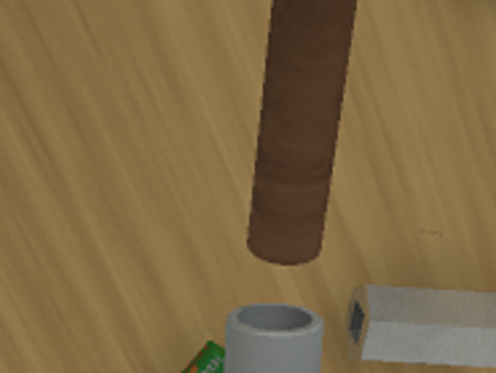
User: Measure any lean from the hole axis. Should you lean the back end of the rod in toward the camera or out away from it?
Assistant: away
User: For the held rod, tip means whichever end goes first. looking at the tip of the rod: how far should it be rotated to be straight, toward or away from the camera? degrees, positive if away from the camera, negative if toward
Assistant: -15°
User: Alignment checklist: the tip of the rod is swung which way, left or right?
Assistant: left
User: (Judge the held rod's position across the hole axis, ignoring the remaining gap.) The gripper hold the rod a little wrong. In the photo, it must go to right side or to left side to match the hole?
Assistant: Left side
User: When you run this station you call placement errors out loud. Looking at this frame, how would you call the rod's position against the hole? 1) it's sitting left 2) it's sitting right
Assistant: 2
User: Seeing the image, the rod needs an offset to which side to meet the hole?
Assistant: The left
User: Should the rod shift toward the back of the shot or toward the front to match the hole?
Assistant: Toward the front
